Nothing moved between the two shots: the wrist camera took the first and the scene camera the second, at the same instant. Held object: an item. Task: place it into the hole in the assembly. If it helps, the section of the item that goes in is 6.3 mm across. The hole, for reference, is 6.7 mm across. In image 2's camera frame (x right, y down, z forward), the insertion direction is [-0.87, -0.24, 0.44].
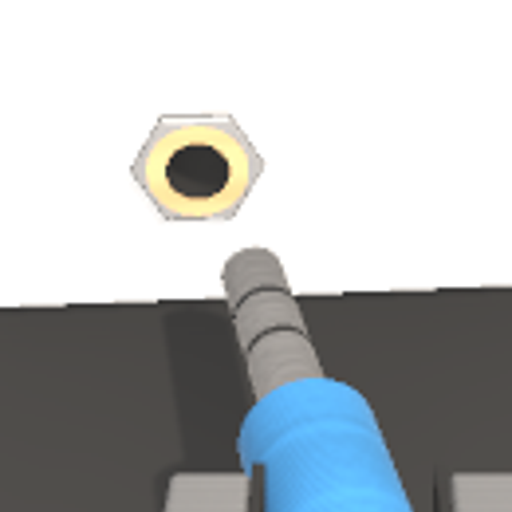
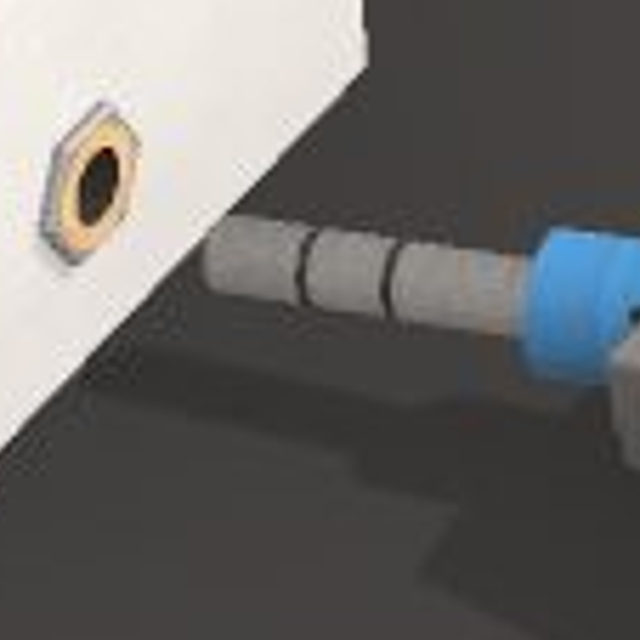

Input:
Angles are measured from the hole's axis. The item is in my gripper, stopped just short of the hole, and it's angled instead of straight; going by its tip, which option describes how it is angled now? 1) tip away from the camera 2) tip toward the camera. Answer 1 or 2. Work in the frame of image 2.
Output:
2

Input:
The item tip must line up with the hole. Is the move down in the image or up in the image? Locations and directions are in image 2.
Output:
Up

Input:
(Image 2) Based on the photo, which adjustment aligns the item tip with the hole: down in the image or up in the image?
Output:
Up

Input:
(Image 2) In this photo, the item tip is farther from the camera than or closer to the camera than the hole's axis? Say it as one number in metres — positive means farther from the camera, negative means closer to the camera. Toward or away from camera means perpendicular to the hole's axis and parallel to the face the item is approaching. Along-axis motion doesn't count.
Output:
0.009

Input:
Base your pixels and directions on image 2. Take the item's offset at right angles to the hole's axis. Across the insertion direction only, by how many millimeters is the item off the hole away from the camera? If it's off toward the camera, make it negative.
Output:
+9 mm
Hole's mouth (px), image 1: (197, 171)
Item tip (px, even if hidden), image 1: (250, 269)
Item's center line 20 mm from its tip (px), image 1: (286, 375)
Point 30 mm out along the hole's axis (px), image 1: (194, 339)
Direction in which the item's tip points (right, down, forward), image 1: [-0.22, -0.40, 0.89]
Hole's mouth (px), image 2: (97, 186)
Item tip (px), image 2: (211, 250)
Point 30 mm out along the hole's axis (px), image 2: (415, 285)
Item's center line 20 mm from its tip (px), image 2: (435, 284)
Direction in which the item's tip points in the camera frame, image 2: [-0.92, -0.11, 0.36]
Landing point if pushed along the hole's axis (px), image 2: (139, 227)
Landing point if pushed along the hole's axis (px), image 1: (249, 233)

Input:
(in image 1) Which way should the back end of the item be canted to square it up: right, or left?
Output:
It should be canted left.

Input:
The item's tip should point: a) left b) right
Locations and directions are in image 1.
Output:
b

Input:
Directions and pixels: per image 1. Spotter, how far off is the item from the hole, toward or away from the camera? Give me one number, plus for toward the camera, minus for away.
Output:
-8 mm

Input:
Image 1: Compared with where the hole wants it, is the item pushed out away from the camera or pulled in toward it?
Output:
Pushed out

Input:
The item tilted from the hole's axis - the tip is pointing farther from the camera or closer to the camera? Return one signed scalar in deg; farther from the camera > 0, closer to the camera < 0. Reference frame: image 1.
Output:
4

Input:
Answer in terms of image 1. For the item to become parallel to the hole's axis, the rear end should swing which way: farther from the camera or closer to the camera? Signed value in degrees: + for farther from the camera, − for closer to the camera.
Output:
4
